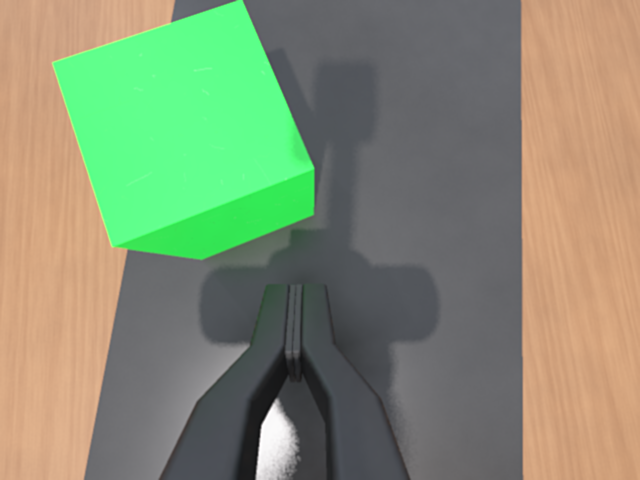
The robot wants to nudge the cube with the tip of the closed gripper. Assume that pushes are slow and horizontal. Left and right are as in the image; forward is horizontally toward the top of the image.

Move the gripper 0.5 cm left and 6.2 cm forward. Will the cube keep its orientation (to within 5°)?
No.

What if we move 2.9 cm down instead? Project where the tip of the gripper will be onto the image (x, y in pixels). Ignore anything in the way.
[300, 296]

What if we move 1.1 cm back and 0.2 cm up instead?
[296, 333]

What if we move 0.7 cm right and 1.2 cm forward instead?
[316, 269]

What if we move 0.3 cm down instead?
[297, 301]

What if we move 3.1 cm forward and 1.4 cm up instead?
[296, 214]

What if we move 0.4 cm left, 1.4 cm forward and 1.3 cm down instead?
[289, 265]

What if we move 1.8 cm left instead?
[249, 302]
